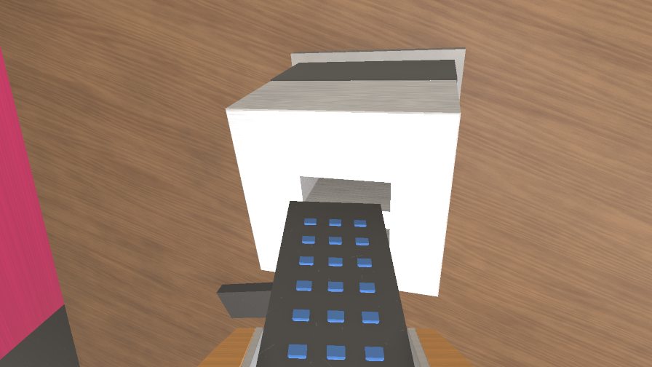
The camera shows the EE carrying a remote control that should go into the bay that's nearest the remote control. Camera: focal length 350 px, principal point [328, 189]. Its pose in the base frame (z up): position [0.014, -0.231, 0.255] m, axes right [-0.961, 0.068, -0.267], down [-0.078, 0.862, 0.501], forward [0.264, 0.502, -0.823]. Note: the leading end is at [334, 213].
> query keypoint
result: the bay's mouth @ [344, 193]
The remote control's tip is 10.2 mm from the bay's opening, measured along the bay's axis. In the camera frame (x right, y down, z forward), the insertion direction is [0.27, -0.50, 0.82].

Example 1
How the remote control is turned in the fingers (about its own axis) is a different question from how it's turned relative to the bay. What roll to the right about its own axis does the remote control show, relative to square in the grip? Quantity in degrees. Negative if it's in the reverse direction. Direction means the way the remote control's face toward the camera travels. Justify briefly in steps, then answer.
Across its leading end, its midline runs from [292, 211] to [376, 214]
Square in the fingers, that would run from [292, 213] to [376, 213]
So it's rolled about 2° to the right
Answer: 2

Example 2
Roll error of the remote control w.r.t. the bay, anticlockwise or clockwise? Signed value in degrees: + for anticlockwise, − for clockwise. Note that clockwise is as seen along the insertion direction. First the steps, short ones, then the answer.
Across its leading end, its midline runs from [292, 211] to [376, 214]
Matched to the bay, that would run from [292, 215] to [376, 211]
So it's rolled about 6° clockwise
Answer: -6

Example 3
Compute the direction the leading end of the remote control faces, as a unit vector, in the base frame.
[0.25, 0.00, -0.97]

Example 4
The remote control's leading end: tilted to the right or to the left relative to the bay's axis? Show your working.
Leading end at [334, 213]
50 mm back along its center line: [334, 294]
If it were straight, that would be at [298, 291]
The difference has a component of 33.7 px to the right
At about 2.86 px/mm, that's 33.7 / 2.86 = 11.8 mm
Its tail end leans asin(11.8 / 50) = 14° that way, so its leading end points to the left
Answer: Left

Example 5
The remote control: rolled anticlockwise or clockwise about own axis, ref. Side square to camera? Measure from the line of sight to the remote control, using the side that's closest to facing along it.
Clockwise

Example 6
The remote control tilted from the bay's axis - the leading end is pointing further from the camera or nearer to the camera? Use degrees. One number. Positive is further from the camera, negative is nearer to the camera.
6

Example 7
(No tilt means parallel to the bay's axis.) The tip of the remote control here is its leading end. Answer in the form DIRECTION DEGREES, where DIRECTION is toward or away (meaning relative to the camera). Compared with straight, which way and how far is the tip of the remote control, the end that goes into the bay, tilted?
away 6

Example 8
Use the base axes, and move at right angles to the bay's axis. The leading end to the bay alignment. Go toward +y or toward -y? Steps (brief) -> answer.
Move to the right ≈ 0.5 mm, along [-0.92, 0.40, 0.00]
Move further from the camera ≈ -5.6 mm, along [0.40, 0.92, 0.00]
y: 0.5 × 0.4 + -5.6 × 0.92 = -5.0 mm
Answer: -y

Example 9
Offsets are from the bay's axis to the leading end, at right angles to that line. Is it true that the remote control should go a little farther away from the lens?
No

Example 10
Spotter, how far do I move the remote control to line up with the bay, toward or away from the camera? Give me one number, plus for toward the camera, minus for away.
+5.6 mm

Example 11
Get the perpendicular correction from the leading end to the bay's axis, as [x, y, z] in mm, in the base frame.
[-2.7, -4.9, 0.0]

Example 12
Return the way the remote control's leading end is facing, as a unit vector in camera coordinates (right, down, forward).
[0.01, -0.51, 0.86]

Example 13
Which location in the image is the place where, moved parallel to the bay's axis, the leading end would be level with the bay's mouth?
[339, 201]

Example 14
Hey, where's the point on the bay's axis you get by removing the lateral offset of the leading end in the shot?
[339, 205]
